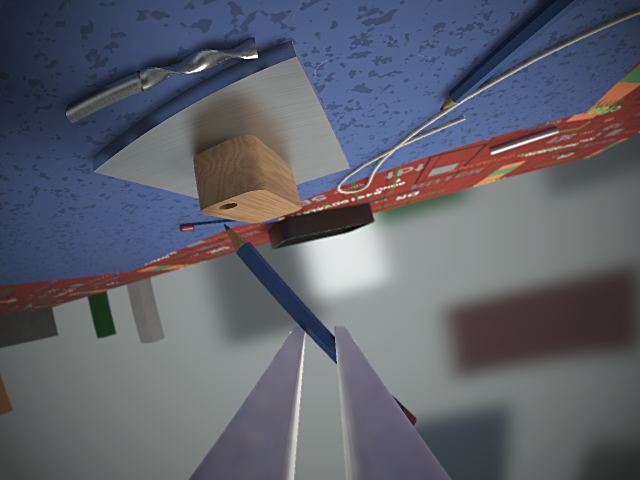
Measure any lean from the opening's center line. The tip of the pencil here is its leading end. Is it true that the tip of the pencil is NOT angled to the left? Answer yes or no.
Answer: no

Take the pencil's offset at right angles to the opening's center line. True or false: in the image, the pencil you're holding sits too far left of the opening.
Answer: True

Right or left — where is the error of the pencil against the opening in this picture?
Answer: Left

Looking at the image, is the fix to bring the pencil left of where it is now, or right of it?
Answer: The fix is to bring it right.
